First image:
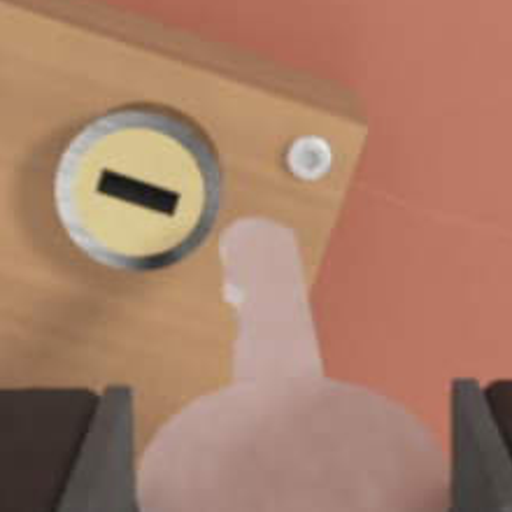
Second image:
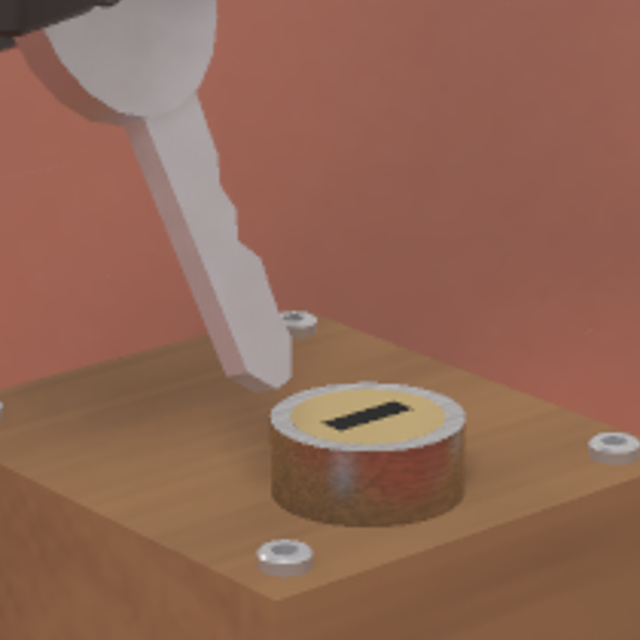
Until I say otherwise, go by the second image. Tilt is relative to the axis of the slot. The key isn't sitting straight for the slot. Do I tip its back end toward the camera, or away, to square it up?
Toward

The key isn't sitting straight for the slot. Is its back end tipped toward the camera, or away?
Away

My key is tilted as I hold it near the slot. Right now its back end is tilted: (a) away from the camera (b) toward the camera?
a

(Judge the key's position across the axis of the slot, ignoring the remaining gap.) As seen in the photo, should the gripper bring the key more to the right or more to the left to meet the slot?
It should bring it more to the right.

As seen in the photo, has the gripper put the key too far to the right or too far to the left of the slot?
It has put it too far to the left.

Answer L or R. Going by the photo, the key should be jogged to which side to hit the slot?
R

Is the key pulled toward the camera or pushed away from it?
pulled

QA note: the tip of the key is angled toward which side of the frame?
Right

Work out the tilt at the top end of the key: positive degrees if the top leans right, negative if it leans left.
-21.1°

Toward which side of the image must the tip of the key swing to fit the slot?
Left
